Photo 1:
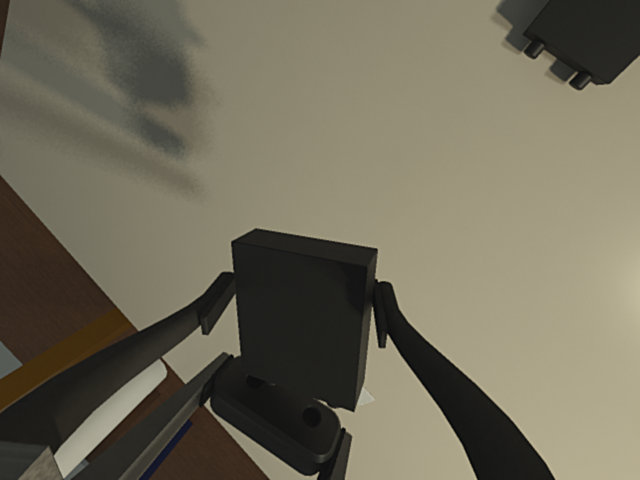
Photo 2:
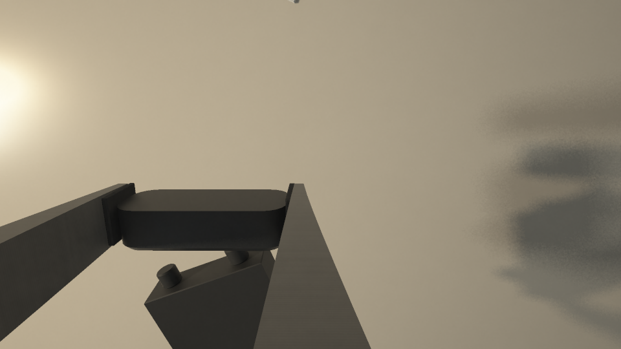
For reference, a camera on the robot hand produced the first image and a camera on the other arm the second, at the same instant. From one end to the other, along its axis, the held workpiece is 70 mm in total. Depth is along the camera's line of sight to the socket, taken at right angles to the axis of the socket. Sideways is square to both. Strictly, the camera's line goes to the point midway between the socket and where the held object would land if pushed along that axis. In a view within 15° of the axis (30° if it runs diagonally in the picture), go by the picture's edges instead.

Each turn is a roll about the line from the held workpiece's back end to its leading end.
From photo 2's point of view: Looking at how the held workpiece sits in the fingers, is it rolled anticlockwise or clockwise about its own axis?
anticlockwise
